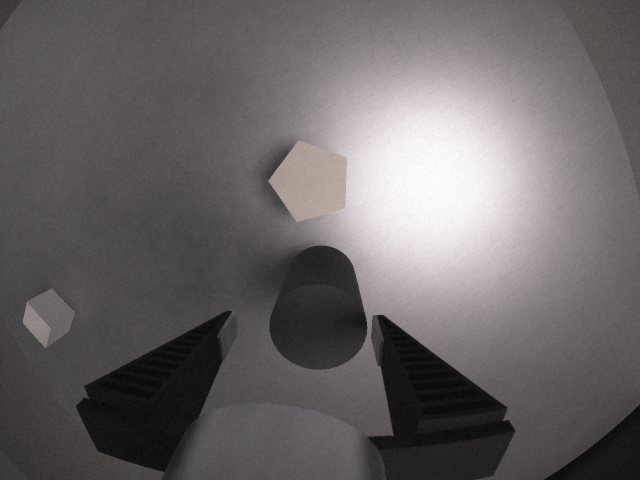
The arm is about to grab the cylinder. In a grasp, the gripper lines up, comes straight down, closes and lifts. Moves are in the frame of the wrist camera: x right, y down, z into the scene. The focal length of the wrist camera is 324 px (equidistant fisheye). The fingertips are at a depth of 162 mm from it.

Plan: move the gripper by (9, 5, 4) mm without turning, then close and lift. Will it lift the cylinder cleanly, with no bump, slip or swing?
No

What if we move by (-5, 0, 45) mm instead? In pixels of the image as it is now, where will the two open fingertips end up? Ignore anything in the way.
(246, 306) and (353, 308)
